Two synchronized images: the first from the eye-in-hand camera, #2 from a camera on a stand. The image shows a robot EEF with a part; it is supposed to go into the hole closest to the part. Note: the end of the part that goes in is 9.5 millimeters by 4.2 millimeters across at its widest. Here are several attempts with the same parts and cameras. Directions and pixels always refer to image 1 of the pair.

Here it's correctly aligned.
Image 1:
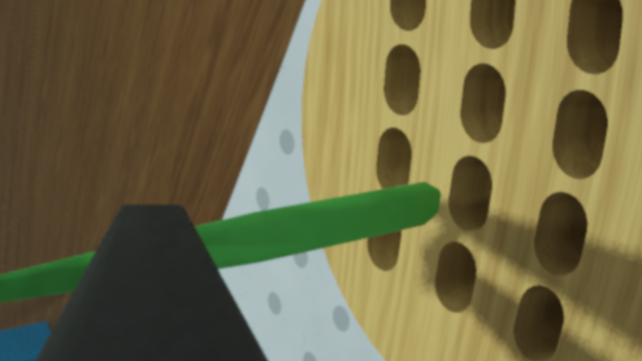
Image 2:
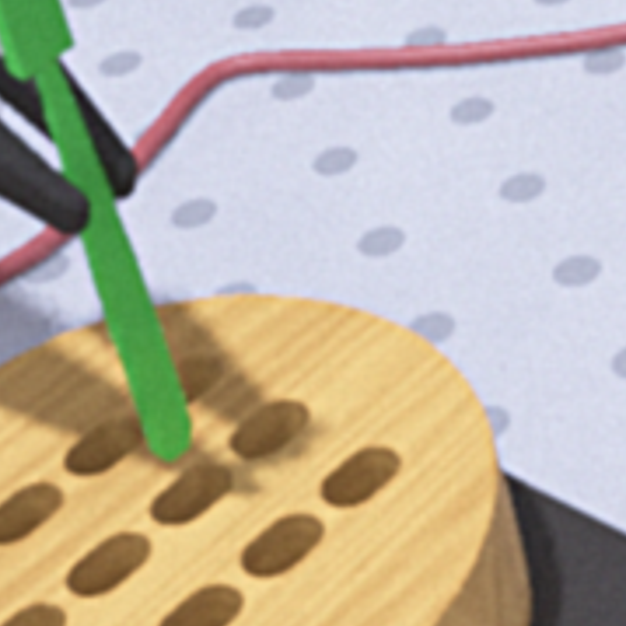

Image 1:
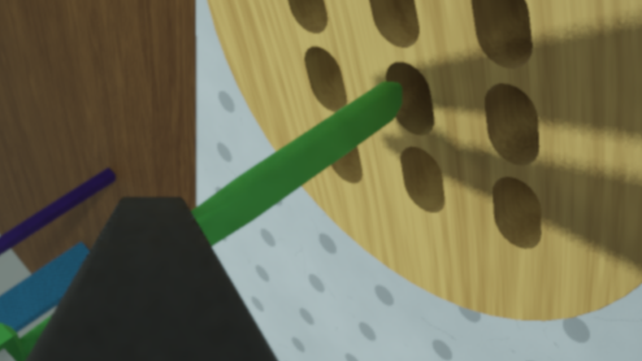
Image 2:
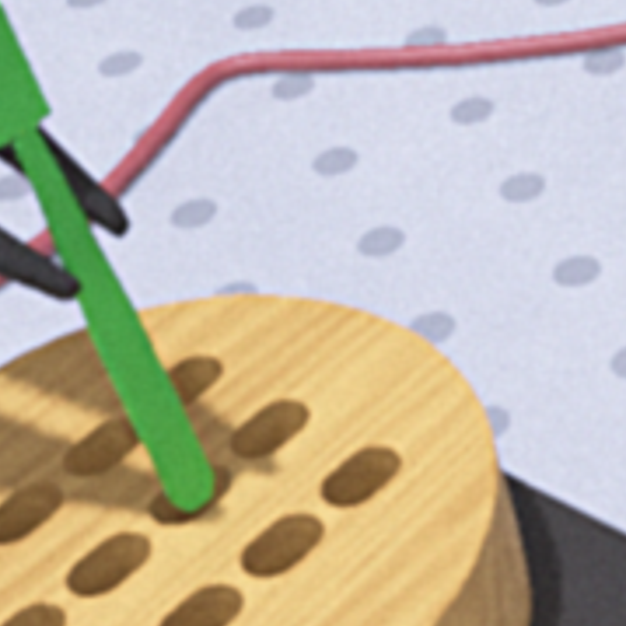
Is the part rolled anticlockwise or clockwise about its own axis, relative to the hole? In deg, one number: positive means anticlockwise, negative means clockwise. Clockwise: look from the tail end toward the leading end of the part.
-9.6
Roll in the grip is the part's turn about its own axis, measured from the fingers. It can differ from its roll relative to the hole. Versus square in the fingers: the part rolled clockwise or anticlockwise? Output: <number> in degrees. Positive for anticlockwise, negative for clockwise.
-7.0
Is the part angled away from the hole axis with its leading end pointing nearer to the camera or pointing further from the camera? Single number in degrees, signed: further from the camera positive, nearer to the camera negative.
5.1
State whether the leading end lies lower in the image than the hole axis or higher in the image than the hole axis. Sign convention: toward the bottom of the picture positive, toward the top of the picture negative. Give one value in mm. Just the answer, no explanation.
-2.3
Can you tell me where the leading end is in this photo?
(397, 94)
